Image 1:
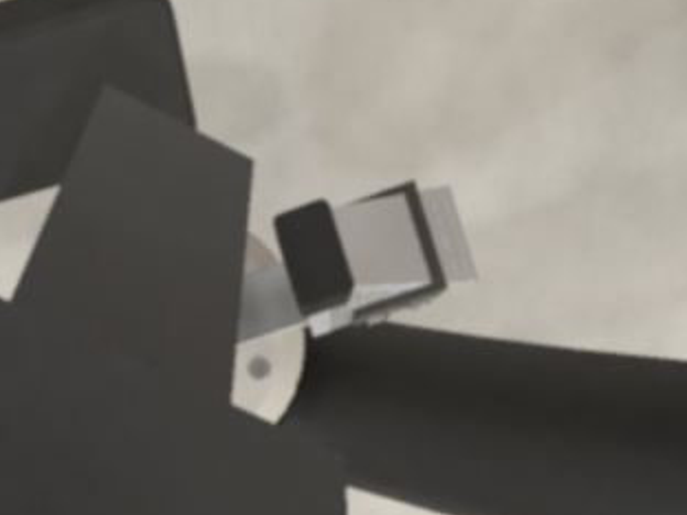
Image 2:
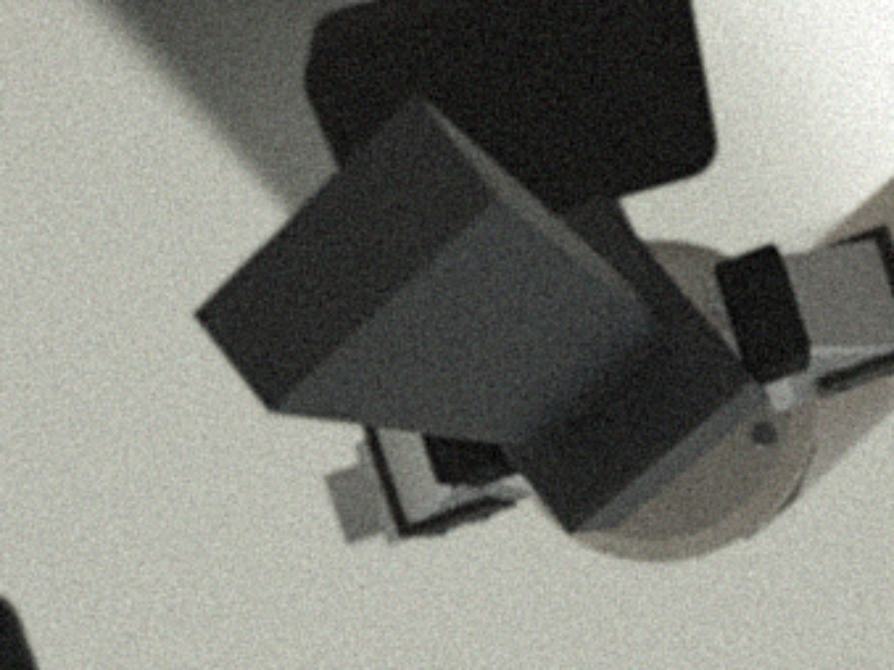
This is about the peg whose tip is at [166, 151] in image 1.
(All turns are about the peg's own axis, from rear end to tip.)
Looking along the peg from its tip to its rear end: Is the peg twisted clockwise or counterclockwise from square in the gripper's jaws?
counterclockwise

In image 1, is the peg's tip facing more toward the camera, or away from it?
away
